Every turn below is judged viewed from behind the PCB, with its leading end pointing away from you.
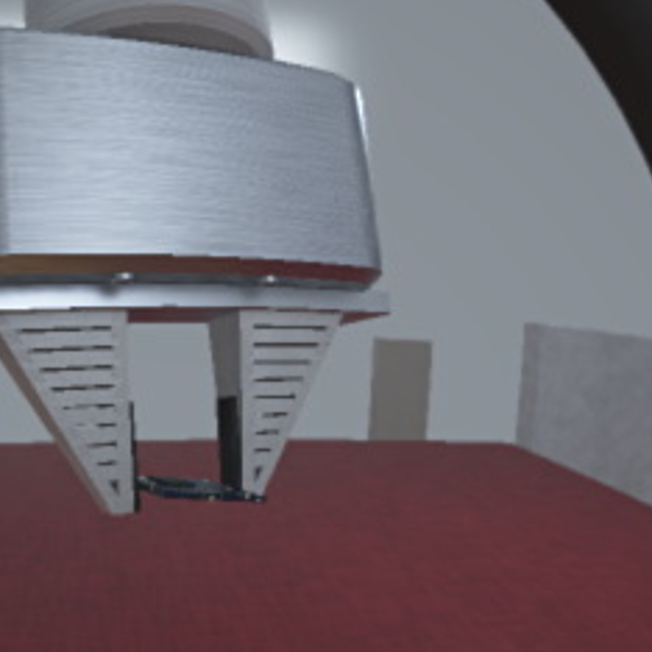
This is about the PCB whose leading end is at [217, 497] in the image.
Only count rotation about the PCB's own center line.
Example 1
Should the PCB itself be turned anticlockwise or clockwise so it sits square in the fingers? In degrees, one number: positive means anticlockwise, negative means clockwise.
-8

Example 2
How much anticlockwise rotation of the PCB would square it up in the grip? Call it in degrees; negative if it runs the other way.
-8
